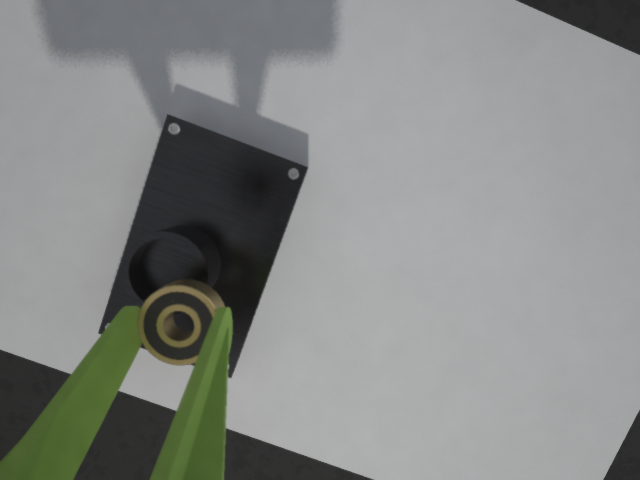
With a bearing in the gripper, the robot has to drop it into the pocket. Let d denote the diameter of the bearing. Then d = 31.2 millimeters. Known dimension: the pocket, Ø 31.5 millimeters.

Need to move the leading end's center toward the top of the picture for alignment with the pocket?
Yes
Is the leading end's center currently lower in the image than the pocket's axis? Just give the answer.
Yes
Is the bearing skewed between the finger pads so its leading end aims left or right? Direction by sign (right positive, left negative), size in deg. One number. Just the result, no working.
-0.5
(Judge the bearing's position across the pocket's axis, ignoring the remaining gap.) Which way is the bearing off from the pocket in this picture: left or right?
right
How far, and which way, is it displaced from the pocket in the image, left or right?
14 mm right
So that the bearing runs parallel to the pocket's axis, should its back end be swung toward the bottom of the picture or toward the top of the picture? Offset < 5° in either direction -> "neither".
neither
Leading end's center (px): (187, 317)
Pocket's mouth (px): (164, 274)
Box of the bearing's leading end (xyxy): [149, 279, 226, 354]
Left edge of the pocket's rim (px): (128, 274)
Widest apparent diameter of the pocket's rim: 73 px
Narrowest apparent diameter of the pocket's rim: 69 px
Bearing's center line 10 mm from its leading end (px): (179, 325)
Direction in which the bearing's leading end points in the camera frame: [-0.01, -0.11, 0.99]
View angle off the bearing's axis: 23.7°
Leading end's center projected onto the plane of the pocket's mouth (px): (198, 305)
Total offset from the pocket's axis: 20 mm
